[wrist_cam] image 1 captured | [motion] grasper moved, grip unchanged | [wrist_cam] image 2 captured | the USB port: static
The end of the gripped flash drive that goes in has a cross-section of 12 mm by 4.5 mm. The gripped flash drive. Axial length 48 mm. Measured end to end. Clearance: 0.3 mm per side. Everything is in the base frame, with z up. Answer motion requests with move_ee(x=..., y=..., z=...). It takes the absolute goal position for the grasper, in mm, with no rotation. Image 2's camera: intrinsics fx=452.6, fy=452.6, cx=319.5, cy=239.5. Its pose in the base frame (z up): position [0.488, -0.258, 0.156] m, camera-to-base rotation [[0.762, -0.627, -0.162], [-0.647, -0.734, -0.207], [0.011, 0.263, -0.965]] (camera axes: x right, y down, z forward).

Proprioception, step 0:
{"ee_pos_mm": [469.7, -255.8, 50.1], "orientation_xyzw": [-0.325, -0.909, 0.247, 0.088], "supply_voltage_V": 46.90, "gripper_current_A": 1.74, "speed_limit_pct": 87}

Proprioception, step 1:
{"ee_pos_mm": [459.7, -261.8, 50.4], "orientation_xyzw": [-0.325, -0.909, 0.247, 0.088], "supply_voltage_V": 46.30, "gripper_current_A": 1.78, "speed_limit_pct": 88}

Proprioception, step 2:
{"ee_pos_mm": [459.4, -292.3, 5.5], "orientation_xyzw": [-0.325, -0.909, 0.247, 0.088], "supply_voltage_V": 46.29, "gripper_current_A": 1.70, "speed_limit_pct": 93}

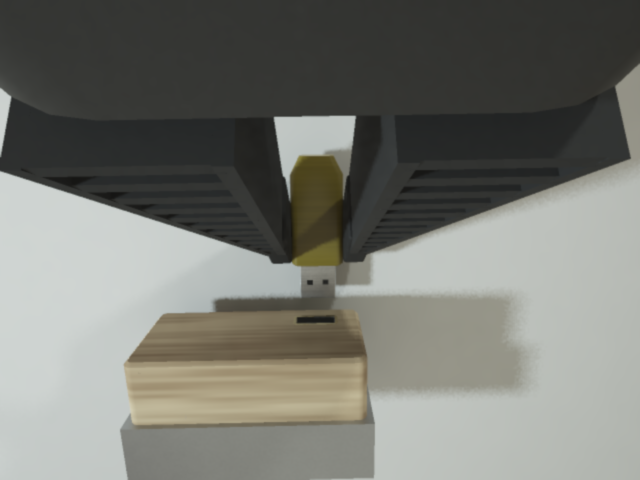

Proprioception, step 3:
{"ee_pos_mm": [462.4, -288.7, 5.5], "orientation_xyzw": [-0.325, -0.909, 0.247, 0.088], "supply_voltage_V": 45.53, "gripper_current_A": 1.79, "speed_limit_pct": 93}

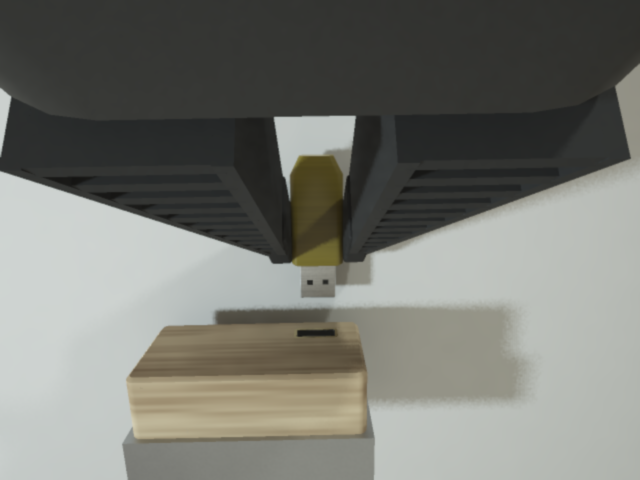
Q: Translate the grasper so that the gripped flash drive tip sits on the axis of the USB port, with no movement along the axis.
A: move_ee(x=461.7, y=-288.1, z=17.3)
